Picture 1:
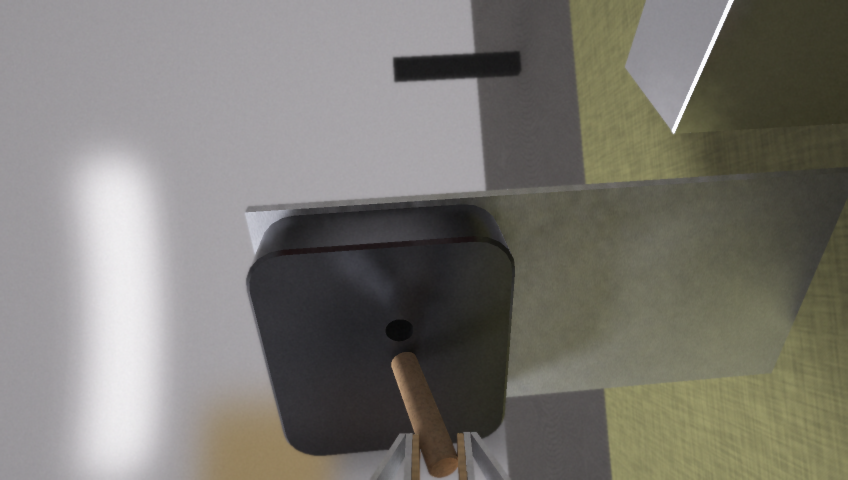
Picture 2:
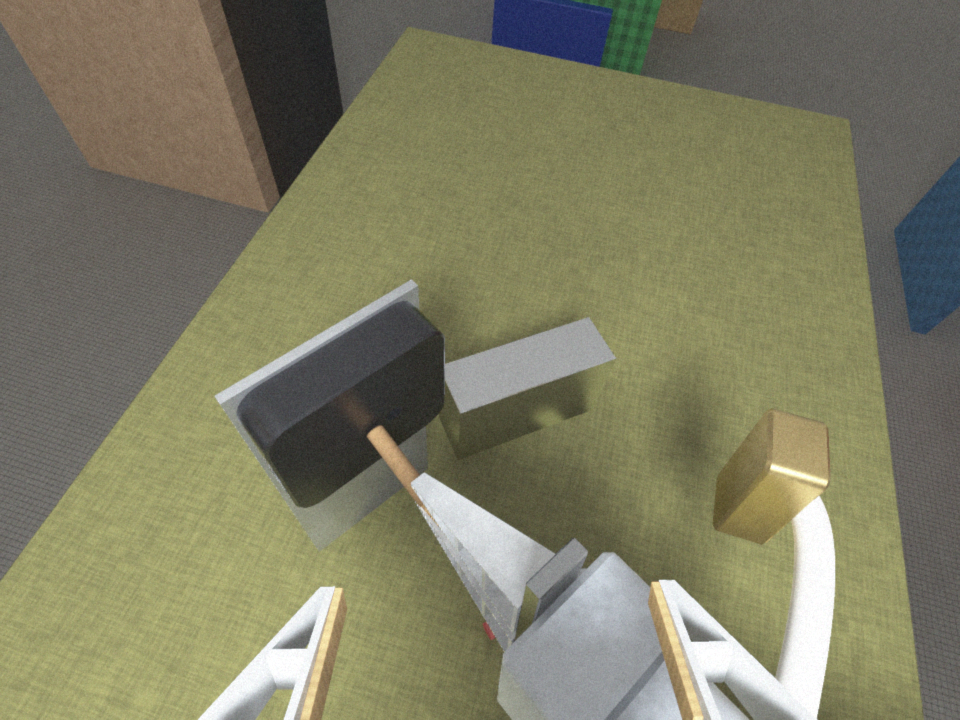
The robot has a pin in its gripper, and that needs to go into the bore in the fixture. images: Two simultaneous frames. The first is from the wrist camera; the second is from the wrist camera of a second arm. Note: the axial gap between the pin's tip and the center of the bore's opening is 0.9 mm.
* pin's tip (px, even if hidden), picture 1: (403, 361)
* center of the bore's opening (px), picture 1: (399, 330)
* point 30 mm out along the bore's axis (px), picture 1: (404, 409)
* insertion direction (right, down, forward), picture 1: [-0.09, -0.49, 0.87]
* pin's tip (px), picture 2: (374, 430)
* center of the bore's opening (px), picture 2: (394, 413)
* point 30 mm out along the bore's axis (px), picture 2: (436, 461)
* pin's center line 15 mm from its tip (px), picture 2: (394, 457)
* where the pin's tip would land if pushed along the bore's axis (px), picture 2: (373, 429)
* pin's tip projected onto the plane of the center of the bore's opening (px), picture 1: (403, 359)
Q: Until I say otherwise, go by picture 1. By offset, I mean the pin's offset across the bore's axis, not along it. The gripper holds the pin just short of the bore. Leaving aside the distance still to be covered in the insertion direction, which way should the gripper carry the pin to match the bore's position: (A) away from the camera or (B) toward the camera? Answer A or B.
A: B
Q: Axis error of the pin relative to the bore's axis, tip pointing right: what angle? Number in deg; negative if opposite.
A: -12
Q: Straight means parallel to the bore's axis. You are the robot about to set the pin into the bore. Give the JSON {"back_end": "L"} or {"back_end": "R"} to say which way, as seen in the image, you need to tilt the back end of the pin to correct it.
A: {"back_end": "L"}
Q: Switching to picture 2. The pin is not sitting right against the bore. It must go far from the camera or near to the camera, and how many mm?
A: Far from the camera, by 2.1 mm.
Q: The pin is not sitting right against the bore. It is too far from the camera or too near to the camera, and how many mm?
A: Too near to the camera, by 2.1 mm.
